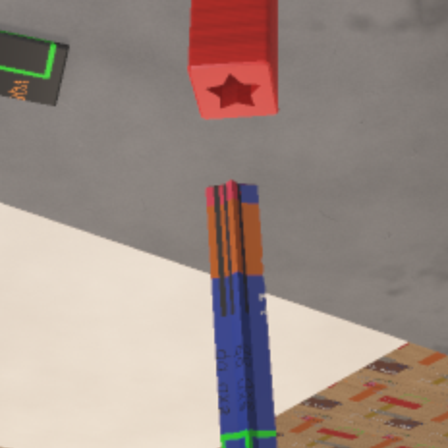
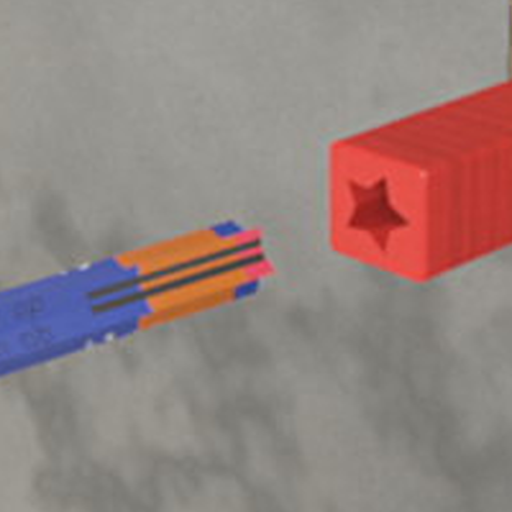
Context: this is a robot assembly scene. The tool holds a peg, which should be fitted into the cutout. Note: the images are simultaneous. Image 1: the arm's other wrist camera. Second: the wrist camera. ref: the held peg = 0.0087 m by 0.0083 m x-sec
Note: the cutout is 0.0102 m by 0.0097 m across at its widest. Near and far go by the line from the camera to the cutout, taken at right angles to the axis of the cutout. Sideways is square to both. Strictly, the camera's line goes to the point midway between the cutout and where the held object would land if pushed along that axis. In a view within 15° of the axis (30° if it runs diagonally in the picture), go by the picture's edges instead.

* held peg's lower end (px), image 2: (252, 253)
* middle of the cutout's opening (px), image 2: (374, 212)
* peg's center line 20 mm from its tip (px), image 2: (102, 301)
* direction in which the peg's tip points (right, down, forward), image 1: [-0.08, -0.95, 0.29]
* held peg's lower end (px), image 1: (231, 188)
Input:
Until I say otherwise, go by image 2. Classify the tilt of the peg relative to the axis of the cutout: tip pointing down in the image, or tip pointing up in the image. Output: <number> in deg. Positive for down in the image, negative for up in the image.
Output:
3
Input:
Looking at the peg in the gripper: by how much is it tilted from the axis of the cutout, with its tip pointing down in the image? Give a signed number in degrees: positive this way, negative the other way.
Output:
3
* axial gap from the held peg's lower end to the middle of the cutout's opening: 19.7 mm
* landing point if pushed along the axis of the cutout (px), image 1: (233, 95)
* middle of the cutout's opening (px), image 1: (234, 92)
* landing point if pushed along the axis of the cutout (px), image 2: (369, 208)
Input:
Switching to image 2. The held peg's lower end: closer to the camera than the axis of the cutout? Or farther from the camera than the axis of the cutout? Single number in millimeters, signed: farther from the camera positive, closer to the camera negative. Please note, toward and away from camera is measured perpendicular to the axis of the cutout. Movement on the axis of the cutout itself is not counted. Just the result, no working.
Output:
0.5
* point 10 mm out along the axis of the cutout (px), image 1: (233, 138)
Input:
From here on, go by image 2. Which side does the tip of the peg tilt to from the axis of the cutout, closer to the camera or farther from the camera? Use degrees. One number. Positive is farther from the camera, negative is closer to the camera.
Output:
-11
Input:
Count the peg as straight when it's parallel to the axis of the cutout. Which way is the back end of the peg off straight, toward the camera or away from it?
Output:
Away from the camera, by 11°.
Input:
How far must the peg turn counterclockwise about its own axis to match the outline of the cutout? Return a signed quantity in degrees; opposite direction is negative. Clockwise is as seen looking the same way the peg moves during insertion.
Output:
8
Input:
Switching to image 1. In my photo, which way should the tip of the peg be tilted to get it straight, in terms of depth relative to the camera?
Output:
Away from the camera
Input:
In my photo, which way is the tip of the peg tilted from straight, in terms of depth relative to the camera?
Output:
Toward the camera
